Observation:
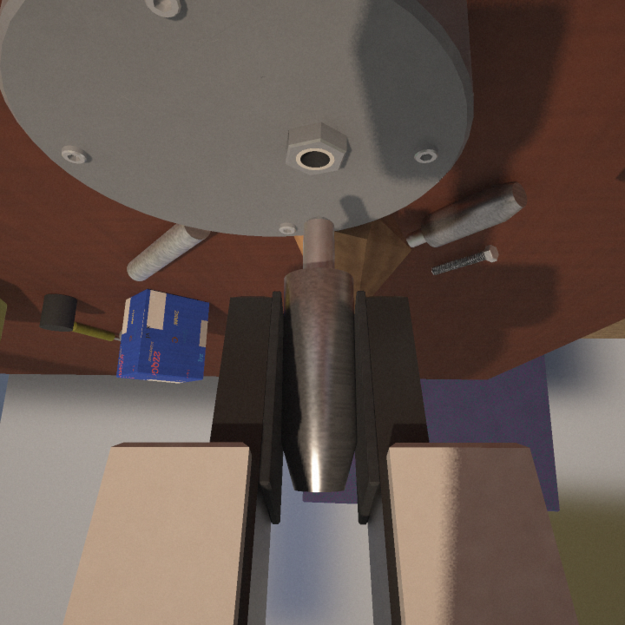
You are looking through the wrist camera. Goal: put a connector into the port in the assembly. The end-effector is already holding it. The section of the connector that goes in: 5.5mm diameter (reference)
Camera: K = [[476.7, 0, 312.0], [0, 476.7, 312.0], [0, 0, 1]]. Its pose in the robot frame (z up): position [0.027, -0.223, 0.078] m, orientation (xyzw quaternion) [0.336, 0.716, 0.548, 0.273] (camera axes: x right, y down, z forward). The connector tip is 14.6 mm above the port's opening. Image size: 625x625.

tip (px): (318, 221)
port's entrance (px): (315, 159)
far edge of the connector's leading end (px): (318, 226)
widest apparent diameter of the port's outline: 30 px
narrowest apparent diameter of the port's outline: 17 px
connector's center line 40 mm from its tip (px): (319, 456)
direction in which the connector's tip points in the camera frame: [0.00, -0.96, 0.27]
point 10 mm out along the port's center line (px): (313, 206)
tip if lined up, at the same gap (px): (313, 229)
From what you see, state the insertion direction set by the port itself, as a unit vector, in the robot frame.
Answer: [0.00, 0.00, -1.00]
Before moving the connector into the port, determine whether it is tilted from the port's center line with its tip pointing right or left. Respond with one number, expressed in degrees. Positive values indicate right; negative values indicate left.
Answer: -1
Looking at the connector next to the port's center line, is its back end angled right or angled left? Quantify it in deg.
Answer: right, 1°
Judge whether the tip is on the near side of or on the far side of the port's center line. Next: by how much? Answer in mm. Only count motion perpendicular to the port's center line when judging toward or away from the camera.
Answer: near side, 3.4 mm
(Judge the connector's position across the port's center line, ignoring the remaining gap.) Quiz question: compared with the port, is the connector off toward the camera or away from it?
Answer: Toward it
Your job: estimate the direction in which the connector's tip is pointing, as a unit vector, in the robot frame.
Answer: [0.03, 0.00, -1.00]
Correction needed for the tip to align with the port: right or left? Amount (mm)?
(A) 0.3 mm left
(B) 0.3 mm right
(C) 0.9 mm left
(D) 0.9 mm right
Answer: C
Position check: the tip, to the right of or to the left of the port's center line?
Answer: right
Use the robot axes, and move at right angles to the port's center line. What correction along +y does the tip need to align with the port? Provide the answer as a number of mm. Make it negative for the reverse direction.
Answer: 1.4
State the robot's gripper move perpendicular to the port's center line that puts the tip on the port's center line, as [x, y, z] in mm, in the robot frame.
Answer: [3.2, 1.4, 0.0]
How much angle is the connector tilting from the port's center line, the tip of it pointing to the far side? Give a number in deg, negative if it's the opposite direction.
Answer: 1
